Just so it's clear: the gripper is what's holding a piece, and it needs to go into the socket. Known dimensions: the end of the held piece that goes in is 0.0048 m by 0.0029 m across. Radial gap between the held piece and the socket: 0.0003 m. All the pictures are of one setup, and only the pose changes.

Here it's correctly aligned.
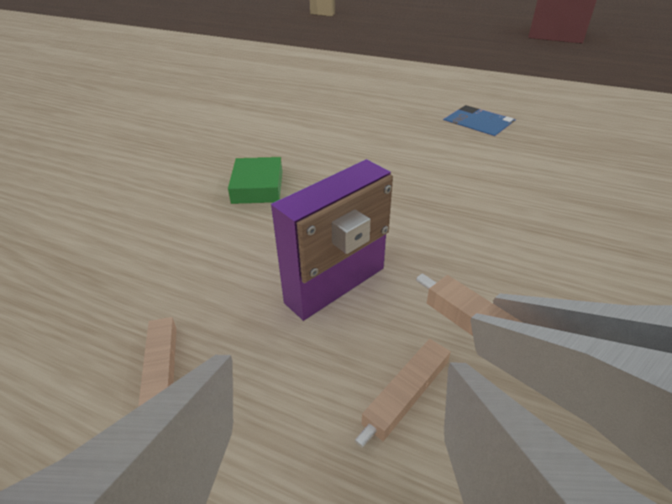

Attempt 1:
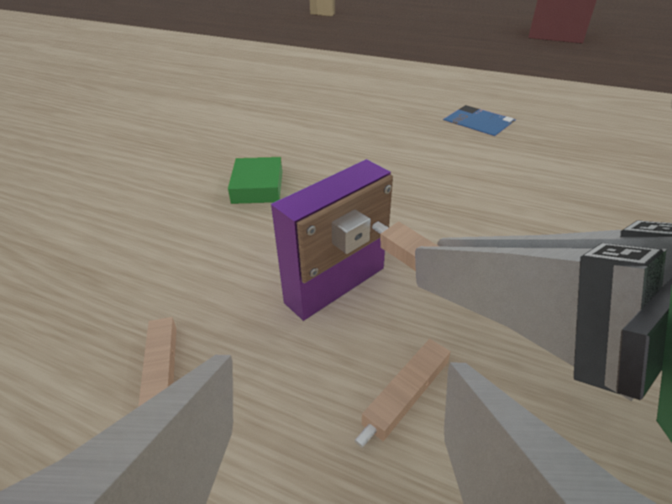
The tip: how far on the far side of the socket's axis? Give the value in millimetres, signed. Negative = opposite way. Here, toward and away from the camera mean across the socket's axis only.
6.0

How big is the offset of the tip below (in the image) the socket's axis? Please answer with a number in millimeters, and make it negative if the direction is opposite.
-9.3

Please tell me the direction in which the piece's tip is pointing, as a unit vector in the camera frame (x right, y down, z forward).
[-0.65, -0.49, 0.57]

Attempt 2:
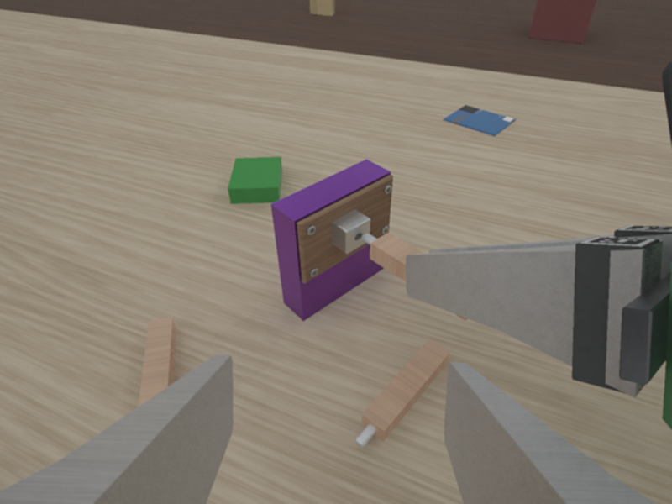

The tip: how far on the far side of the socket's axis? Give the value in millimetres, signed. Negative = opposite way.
0.9

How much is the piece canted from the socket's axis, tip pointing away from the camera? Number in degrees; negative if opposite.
2

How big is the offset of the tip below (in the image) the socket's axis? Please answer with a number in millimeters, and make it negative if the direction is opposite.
-1.7

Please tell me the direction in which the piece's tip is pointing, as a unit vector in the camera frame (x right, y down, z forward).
[-0.66, -0.45, 0.60]

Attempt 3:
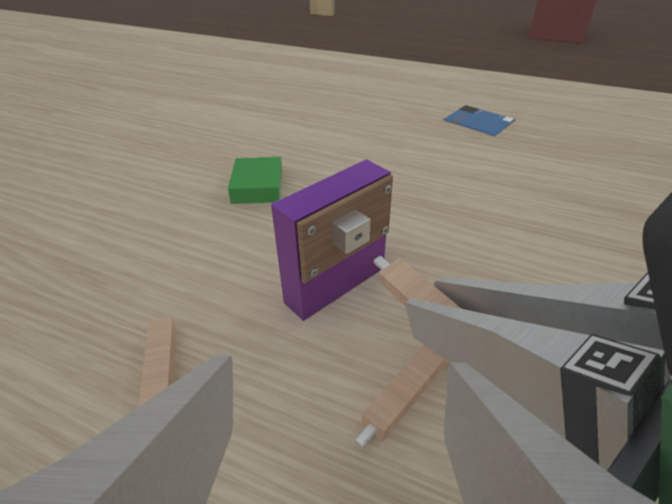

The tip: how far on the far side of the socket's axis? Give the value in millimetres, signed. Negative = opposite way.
2.2

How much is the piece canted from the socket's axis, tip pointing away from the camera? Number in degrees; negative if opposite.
5

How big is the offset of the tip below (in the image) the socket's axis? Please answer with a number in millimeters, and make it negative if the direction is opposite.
4.2

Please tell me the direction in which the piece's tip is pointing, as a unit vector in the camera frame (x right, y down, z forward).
[-0.56, -0.53, 0.63]

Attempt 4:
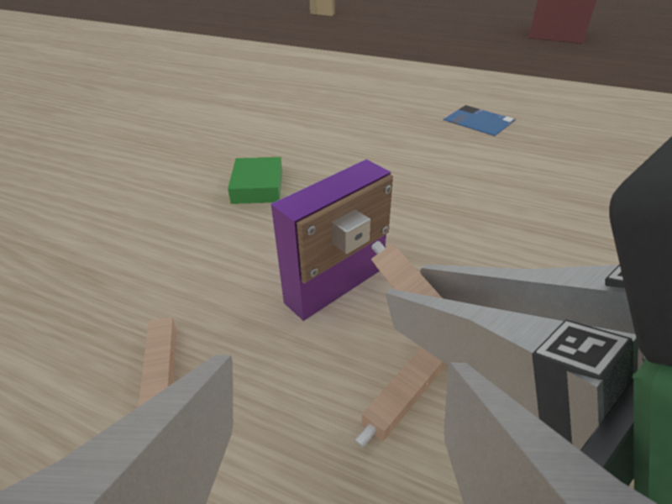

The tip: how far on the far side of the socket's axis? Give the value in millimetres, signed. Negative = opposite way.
1.5

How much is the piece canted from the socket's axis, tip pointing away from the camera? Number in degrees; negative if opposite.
12

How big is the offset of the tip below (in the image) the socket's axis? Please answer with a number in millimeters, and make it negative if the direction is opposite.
-1.3

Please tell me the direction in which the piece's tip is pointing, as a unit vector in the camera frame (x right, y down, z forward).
[-0.41, -0.57, 0.71]

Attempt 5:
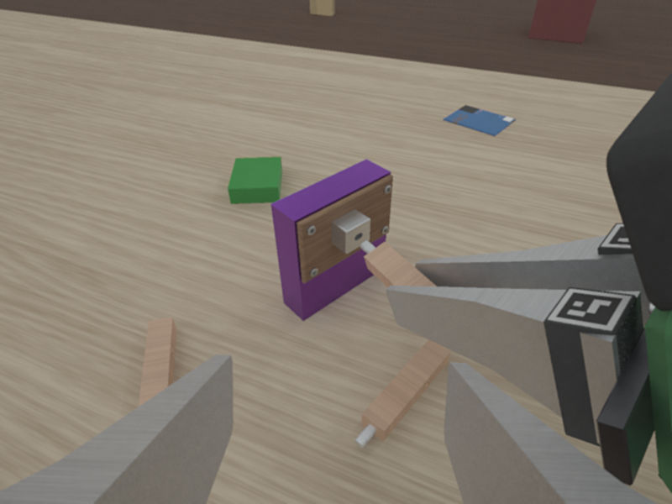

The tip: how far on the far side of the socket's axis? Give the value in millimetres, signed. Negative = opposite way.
-1.3

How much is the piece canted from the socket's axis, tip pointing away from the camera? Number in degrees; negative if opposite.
5

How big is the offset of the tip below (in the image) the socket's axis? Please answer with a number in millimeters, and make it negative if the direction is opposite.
1.5

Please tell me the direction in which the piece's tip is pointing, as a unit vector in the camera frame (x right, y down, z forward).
[-0.55, -0.55, 0.63]

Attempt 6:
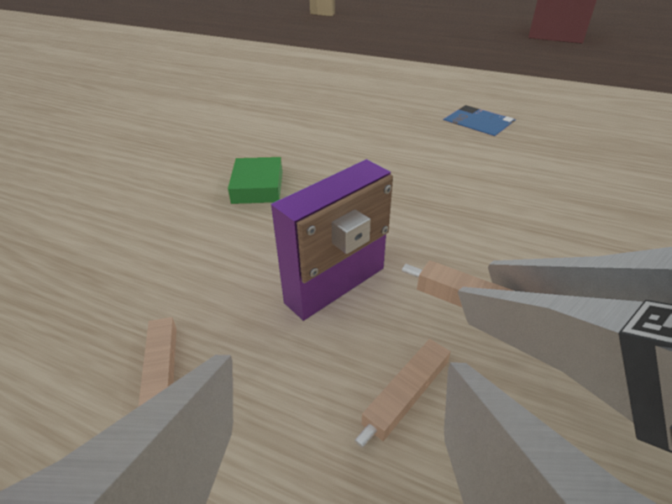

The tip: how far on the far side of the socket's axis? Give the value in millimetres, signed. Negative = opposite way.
9.9

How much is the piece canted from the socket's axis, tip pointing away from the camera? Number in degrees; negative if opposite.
-11

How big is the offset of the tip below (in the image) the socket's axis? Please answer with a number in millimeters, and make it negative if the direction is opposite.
0.3

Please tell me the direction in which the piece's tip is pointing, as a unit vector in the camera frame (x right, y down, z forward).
[-0.85, -0.33, 0.40]

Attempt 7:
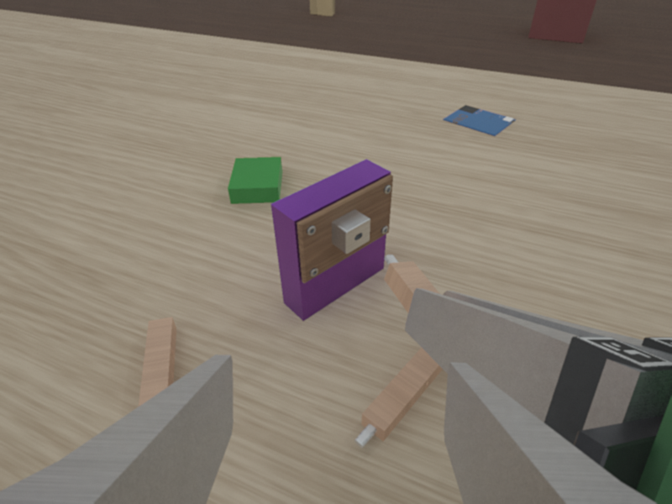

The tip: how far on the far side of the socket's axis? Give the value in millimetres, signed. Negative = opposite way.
-1.7

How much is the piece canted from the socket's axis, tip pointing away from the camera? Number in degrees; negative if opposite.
14

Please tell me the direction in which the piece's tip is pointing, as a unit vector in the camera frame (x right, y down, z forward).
[-0.37, -0.59, 0.72]
